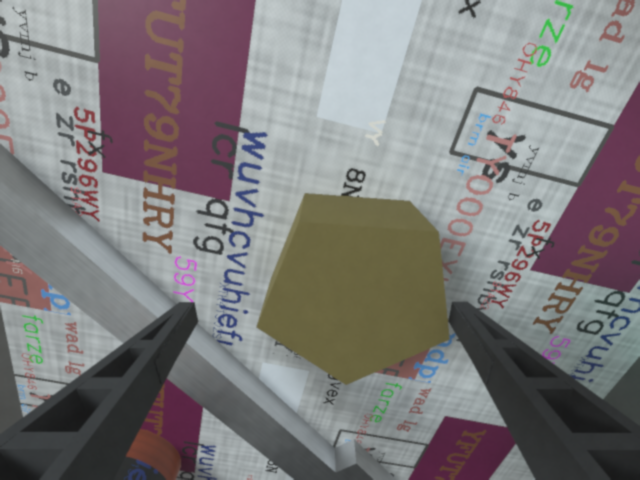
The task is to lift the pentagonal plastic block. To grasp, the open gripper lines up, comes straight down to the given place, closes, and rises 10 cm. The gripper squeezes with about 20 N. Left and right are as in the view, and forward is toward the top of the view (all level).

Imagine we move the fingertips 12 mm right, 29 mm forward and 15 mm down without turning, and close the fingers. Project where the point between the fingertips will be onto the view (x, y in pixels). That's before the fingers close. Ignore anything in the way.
(356, 221)

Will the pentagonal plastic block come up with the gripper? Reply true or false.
true
